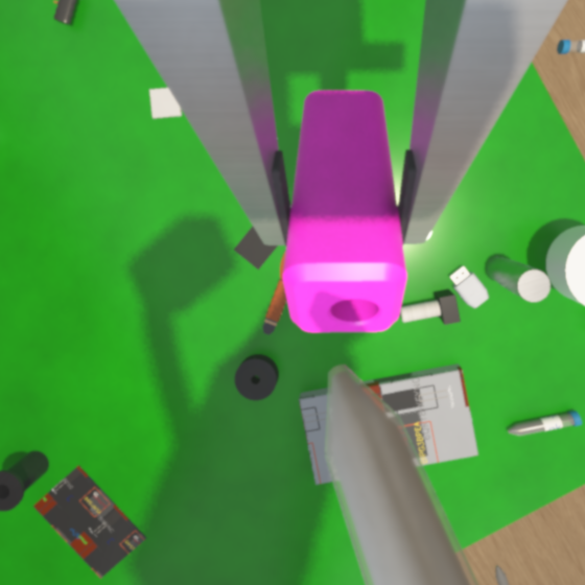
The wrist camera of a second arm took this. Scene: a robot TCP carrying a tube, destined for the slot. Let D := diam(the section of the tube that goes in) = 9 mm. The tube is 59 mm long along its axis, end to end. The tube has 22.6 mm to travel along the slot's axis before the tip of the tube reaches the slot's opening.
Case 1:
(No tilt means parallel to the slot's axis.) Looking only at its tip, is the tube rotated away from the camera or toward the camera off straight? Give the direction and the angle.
Away from the camera, 3.5°

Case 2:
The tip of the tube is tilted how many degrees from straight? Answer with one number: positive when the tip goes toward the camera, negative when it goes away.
-3.5°

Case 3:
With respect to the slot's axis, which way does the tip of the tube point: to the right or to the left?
Left

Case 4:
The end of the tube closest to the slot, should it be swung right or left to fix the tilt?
It should be swung right.

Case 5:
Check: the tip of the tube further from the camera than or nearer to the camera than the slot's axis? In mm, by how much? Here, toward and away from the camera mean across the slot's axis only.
Nearer, 27.3 mm

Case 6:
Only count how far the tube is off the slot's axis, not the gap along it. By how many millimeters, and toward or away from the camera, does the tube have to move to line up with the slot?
27.3 mm away from the camera.

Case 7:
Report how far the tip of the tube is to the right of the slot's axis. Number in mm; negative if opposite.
-2.8

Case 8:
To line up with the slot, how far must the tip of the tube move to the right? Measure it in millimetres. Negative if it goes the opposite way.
2.8

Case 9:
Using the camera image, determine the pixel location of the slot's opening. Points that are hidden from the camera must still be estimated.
[354, 312]

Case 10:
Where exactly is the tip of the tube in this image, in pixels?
[337, 369]

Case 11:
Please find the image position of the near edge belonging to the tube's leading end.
[336, 365]

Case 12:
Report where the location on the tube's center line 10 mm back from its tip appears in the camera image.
[370, 455]

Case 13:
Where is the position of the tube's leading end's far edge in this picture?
[337, 373]

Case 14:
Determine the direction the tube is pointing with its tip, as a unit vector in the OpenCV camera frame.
[-0.38, -0.63, 0.67]

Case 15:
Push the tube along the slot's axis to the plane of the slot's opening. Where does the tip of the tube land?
[338, 230]
